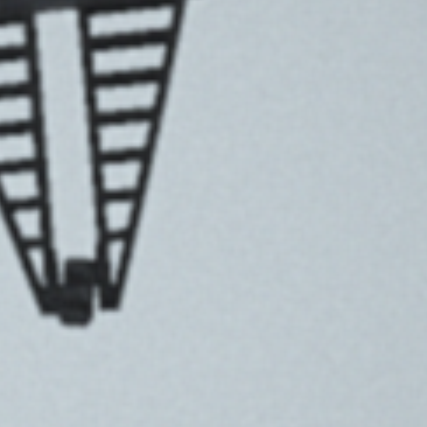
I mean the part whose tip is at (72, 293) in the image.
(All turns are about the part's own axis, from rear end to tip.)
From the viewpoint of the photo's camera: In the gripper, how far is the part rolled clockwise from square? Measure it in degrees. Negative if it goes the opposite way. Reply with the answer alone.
+10
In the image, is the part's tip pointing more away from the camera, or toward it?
Toward
